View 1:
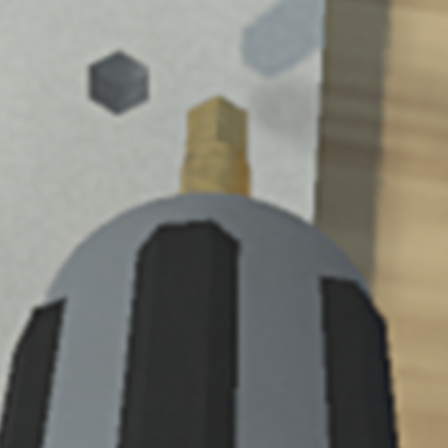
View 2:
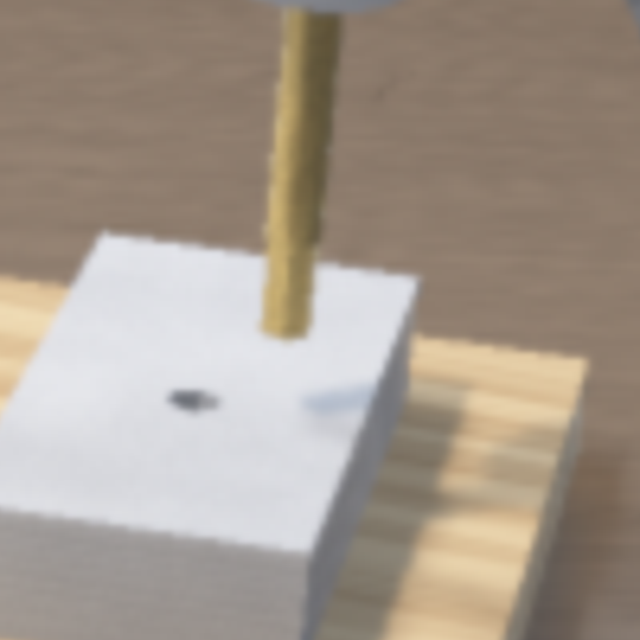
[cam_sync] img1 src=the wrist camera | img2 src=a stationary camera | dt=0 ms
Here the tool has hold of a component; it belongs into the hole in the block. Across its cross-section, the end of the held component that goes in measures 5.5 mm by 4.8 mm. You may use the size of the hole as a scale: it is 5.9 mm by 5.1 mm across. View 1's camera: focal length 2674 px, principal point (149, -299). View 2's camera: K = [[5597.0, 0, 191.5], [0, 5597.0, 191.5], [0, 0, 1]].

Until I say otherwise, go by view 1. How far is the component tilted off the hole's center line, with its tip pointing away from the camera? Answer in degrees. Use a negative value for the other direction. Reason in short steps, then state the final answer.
If it were straight, the component would be seen about 22° from end-on
It's seen about 22° from end-on
Its rear end leans 22 - 22 = 0°
Answer: 0
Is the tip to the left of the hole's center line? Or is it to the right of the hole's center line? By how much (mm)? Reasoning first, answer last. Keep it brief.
Tip at (217, 125), hole at (118, 83)
Gap along the axis ≈ 8.5 mm
Pushed straight in, it lands at (218, 86)
Its miss has a component of 100.3 px to the right
Scale that way ≈ 12.1 px/mm
Offset = 100.3 / 12.1 = 8.3 mm
Answer: right, 8.3 mm
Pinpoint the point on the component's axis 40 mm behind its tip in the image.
(208, 360)
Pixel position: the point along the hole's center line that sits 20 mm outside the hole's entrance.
(105, 180)
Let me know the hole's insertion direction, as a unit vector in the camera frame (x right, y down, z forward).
[0.04, -0.23, 0.97]
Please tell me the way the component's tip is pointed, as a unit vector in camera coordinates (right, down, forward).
[0.04, -0.23, 0.97]
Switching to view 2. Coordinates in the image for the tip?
(285, 332)
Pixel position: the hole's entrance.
(195, 400)
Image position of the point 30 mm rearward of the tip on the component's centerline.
(312, 44)
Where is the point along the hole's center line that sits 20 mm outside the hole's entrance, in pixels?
(211, 212)
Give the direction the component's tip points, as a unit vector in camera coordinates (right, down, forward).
[-0.08, 0.93, 0.35]
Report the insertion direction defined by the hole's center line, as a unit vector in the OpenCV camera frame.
[-0.08, 0.93, 0.35]
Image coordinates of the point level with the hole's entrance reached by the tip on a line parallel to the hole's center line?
(278, 412)
